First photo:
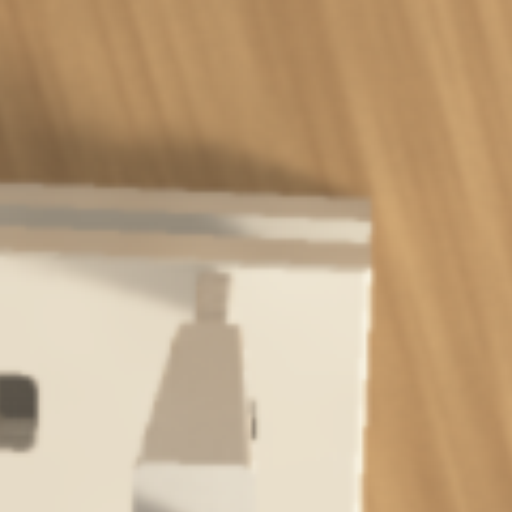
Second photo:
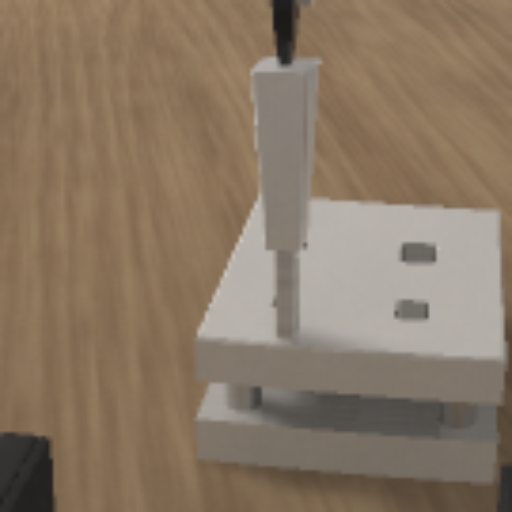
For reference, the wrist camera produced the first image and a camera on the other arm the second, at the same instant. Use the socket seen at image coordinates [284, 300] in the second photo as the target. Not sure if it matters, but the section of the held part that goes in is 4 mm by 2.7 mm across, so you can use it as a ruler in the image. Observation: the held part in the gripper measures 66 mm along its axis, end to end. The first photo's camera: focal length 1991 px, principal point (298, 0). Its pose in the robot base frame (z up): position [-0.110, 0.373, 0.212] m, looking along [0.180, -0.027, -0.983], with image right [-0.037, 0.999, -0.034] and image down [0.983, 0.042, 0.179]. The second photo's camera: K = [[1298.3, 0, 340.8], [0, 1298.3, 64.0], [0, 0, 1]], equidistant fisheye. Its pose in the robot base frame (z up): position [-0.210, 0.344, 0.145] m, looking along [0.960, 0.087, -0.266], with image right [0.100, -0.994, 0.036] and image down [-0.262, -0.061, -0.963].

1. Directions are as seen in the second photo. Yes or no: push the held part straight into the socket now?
No. Swing the held part's back end 6° towards the camera, pivoting on its leading end. Shift the held part 10.6 mm away from the camera. Then push it straight in.
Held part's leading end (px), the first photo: (215, 294)
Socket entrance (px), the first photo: (234, 423)
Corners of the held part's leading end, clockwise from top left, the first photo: (198, 270), (233, 271), (232, 319), (197, 318)
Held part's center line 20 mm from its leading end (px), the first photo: (203, 422)
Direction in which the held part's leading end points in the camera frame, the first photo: [0.00, -0.28, 0.96]
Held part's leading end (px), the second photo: (287, 333)
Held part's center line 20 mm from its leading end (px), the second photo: (286, 185)
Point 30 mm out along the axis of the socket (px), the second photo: (289, 93)
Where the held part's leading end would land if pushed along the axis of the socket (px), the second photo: (287, 336)
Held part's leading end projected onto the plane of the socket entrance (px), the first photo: (215, 293)
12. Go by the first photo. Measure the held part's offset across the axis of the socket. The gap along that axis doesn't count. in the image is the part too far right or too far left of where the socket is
too far left
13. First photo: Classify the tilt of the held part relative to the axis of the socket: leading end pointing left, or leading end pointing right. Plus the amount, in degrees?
3° left
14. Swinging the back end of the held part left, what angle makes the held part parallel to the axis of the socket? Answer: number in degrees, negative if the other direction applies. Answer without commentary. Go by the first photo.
3
